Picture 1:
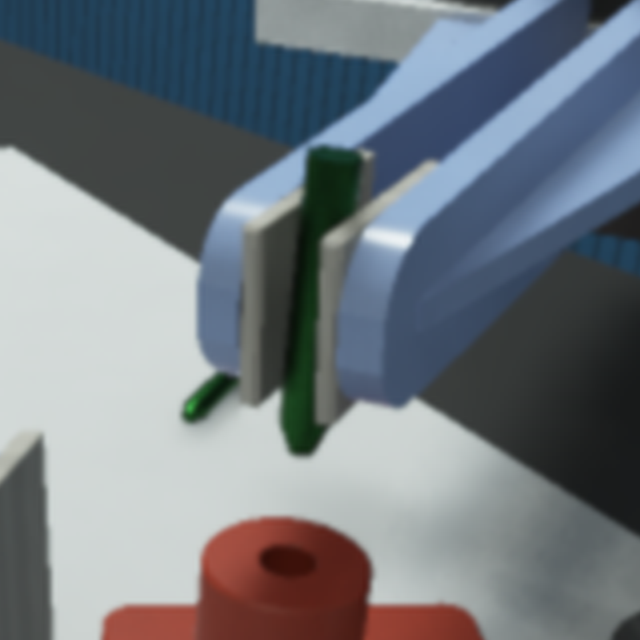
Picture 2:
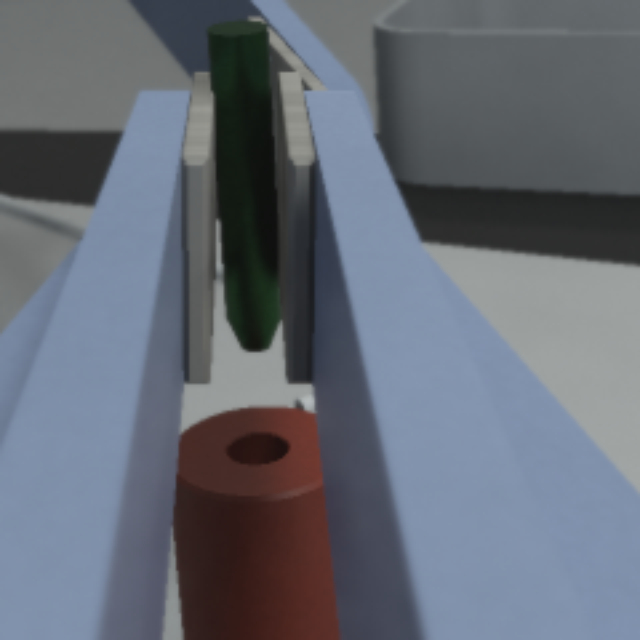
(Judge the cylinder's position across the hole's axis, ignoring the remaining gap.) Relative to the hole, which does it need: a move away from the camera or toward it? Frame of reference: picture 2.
away
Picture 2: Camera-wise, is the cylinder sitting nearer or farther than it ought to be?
nearer
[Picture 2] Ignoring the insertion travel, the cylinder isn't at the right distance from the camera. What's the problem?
It's too close to the camera.
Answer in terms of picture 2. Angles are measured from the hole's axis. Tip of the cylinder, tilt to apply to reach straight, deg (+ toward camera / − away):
3°
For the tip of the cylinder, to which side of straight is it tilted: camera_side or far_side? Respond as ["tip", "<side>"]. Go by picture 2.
["tip", "far_side"]
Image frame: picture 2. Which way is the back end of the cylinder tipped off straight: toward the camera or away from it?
The back end is tipped toward the camera.
